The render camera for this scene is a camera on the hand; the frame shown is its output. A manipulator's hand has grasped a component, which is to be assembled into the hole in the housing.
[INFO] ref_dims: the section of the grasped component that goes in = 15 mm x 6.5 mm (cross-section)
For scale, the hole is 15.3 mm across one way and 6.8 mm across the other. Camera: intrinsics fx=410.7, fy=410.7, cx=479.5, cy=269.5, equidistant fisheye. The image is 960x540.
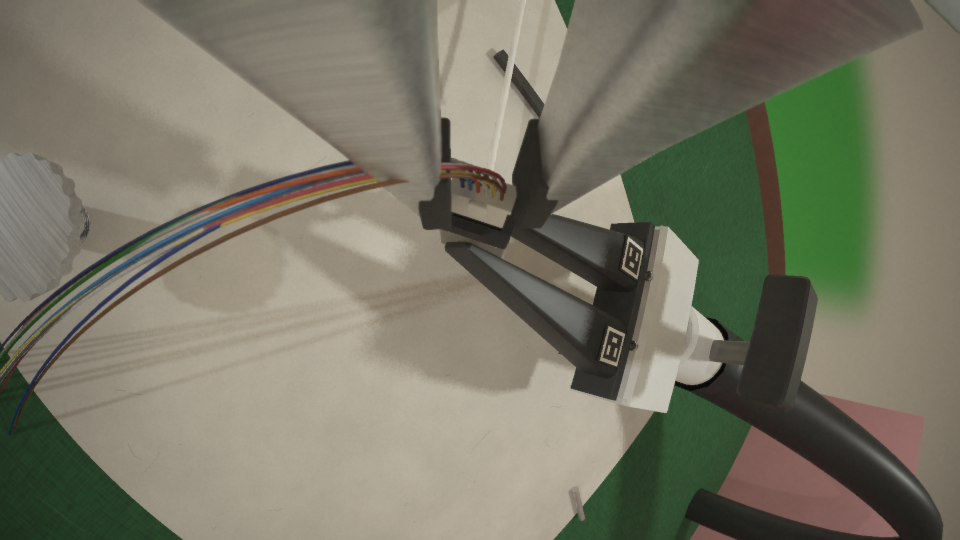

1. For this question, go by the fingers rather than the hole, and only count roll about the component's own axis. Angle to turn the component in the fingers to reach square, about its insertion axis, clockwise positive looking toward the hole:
-20°
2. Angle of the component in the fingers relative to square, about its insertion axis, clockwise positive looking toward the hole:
+20°
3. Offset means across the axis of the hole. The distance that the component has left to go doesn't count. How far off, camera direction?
1 mm too close to the camera.
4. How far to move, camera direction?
1 mm away from the camera.
